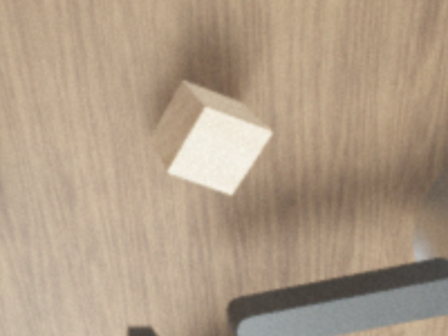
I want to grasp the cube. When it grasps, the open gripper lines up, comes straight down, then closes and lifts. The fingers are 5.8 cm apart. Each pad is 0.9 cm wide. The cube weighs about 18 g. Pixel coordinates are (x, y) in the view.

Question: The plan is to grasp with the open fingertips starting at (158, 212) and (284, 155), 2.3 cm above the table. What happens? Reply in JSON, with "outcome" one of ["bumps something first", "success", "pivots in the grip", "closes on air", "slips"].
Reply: {"outcome": "slips"}
